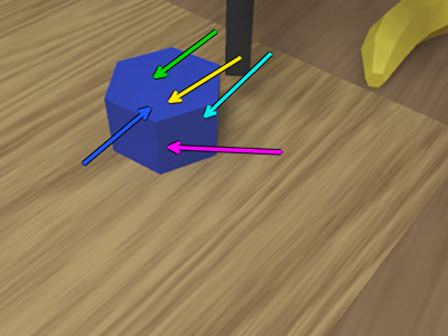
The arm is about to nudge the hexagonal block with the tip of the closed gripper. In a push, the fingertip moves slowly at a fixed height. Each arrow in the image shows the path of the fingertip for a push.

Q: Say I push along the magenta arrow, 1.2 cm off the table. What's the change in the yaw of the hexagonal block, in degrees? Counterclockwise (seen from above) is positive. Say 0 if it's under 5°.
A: -28
